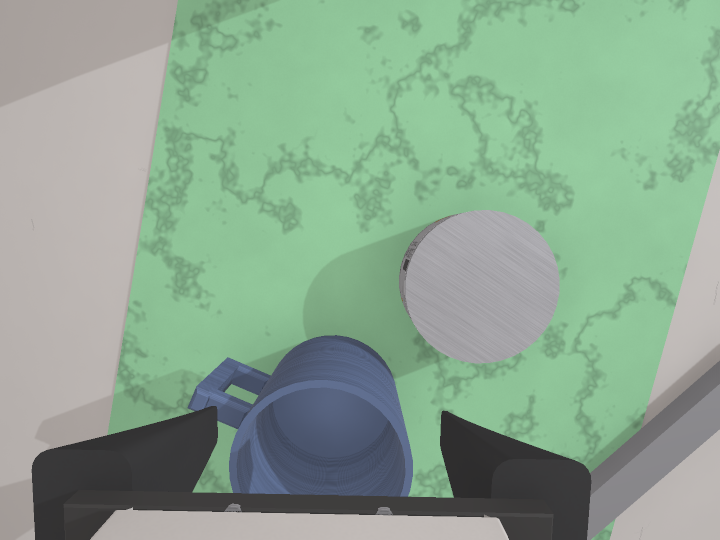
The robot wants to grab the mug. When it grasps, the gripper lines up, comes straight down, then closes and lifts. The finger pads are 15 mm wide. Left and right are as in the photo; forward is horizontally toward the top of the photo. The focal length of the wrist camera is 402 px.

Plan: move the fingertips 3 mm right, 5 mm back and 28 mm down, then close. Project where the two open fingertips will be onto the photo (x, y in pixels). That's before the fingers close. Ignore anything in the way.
(246, 406) and (434, 410)

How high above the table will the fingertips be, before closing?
77 mm

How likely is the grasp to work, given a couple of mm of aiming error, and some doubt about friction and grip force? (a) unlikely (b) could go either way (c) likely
b

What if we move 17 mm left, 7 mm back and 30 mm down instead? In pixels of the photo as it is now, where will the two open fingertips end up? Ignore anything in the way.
(203, 407) and (389, 411)

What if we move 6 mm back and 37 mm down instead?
(245, 400) and (424, 404)
